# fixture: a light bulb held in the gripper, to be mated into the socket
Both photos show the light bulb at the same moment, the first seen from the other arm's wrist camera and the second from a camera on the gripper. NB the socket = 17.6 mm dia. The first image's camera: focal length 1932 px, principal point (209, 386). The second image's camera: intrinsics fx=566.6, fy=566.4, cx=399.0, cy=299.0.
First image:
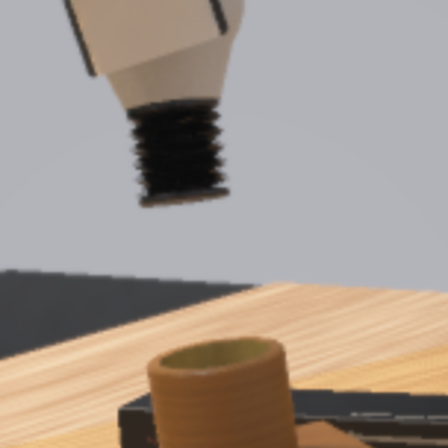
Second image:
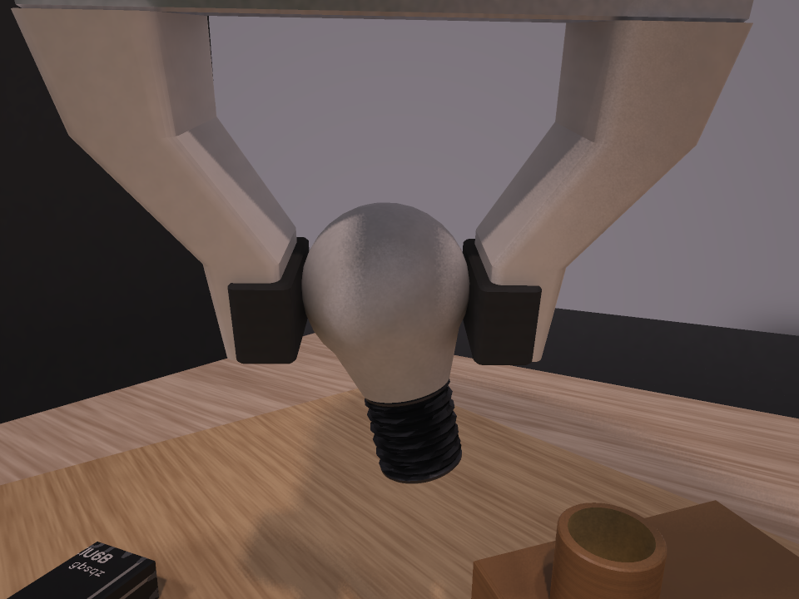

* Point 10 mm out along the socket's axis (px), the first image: (205, 292)
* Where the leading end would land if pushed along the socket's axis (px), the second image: (419, 541)
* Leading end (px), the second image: (421, 460)
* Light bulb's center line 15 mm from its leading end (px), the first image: (173, 116)
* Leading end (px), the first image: (184, 201)
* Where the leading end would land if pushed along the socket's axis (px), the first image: (200, 304)
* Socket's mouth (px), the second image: (610, 533)
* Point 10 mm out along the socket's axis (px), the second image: (616, 491)

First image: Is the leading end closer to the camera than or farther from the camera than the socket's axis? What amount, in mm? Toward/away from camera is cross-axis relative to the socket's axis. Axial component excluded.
40.9 mm farther

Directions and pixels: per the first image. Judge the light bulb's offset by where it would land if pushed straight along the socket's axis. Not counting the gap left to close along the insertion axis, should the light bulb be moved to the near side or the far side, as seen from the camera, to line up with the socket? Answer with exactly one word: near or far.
near

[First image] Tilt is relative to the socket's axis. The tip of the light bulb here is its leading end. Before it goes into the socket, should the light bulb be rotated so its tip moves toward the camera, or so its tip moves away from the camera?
It should be rotated so its tip moves away from the camera.
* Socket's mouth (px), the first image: (214, 354)
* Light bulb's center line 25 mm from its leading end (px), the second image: (397, 342)

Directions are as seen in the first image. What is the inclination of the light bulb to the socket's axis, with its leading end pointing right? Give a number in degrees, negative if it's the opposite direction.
-1

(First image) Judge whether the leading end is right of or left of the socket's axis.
Left
